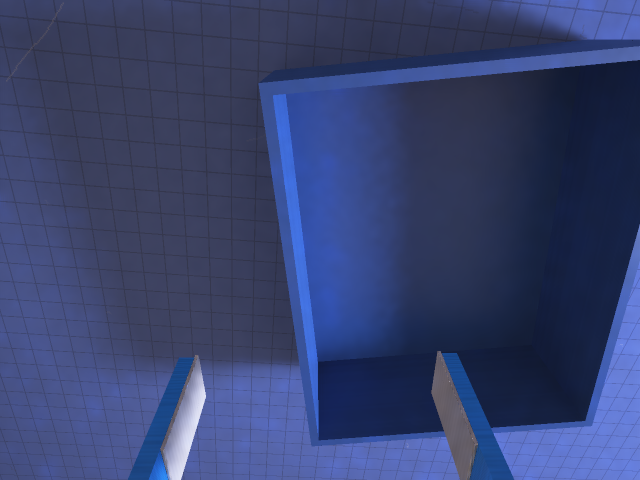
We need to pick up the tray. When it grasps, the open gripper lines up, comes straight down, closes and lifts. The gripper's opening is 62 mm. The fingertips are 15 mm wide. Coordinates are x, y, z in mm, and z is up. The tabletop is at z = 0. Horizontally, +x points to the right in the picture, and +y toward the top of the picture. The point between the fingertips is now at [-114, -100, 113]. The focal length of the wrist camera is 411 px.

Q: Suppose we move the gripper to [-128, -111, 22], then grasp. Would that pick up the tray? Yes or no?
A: Yes
